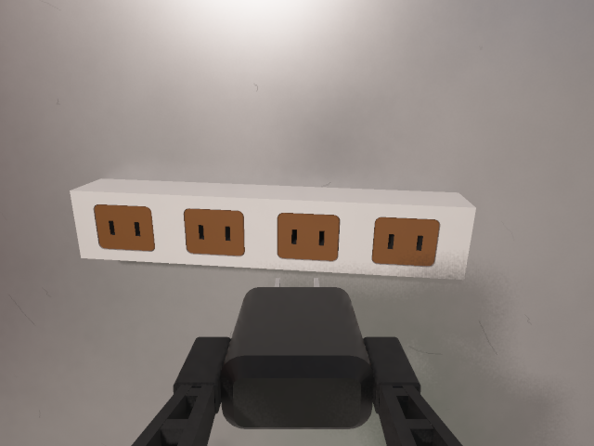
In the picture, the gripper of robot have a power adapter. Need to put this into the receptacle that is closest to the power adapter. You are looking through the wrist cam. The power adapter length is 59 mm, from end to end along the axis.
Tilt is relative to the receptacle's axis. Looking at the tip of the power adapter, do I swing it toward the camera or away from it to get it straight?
Toward

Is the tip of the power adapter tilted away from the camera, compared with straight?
Yes

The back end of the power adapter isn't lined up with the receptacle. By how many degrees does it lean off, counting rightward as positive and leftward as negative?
+4.4°

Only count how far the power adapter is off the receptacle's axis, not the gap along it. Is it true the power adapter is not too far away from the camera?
Yes

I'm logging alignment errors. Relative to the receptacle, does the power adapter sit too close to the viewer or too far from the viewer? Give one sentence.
It sits too close to the viewer.

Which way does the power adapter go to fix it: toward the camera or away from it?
Away from the camera, 2 mm.
